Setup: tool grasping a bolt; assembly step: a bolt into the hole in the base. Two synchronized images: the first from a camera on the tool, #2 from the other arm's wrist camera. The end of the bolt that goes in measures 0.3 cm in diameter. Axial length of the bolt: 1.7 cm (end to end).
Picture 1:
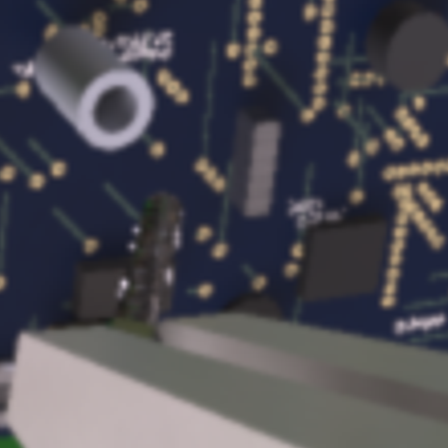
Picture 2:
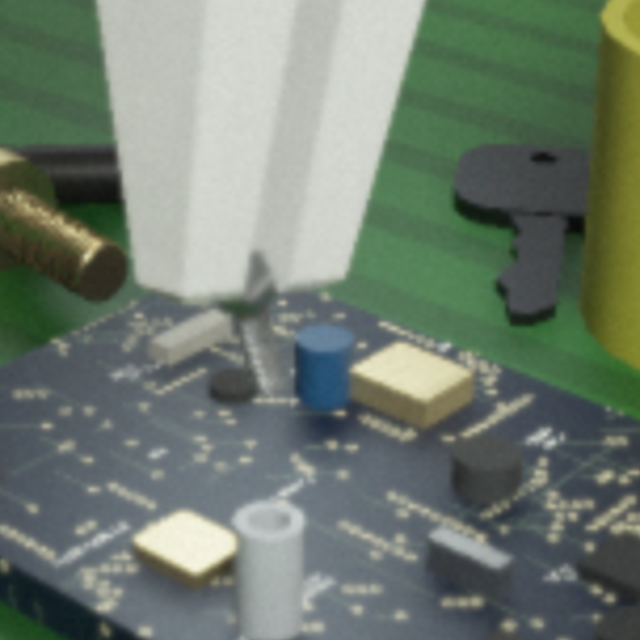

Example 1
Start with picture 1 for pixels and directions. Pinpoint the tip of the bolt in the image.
(163,209)
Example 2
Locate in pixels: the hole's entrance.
(115,109)
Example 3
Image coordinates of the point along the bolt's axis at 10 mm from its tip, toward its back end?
(141,301)
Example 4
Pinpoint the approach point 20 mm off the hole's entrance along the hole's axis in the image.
(215,212)
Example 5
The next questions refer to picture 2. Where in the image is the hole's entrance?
(269,520)
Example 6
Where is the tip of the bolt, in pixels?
(268,382)
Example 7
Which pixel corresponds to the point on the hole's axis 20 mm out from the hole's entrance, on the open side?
(270,321)
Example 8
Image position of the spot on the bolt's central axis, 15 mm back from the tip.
(244,288)
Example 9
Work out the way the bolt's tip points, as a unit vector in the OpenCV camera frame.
[0.11, 0.49, 0.86]
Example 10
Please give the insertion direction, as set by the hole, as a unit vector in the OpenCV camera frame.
[-0.01, 0.87, 0.49]
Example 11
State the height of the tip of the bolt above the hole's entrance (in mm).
15.4 mm
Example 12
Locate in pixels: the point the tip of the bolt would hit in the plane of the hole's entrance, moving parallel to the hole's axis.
(267,535)
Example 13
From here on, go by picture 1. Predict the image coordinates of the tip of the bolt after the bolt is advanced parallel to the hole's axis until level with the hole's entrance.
(92,130)
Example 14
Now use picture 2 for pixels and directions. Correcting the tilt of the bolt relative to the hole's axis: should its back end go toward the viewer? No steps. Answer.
No
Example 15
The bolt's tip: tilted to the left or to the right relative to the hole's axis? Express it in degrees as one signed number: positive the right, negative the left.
7
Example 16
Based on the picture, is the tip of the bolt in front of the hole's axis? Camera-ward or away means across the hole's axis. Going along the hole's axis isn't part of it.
Yes
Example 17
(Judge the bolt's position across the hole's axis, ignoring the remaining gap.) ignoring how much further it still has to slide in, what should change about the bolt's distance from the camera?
make it farther
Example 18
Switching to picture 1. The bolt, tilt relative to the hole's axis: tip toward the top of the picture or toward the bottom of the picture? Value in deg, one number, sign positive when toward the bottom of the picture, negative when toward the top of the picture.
-17
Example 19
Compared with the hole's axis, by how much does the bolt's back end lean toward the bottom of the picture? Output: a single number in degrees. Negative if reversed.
17
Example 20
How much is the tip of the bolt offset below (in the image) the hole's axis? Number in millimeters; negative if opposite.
1.7
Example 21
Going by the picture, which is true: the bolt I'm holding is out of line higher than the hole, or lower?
lower
